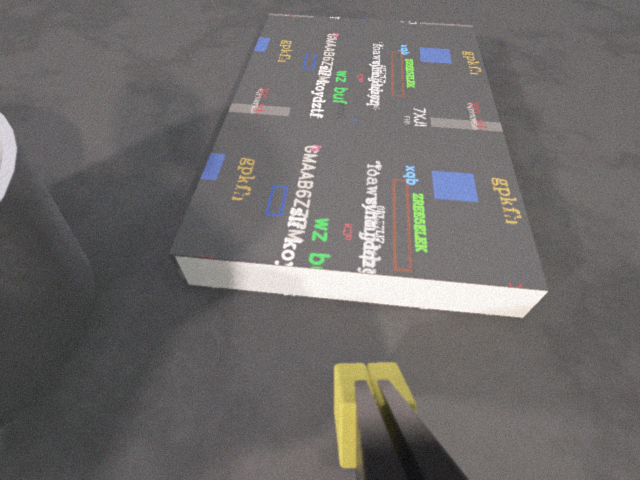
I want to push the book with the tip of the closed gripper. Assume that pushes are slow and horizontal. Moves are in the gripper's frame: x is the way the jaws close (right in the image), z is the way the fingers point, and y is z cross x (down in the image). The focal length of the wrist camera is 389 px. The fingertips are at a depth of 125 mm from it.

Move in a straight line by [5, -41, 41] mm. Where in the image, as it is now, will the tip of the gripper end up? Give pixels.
[363, 244]

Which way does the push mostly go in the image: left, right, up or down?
up

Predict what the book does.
It slides along with almost no turn.
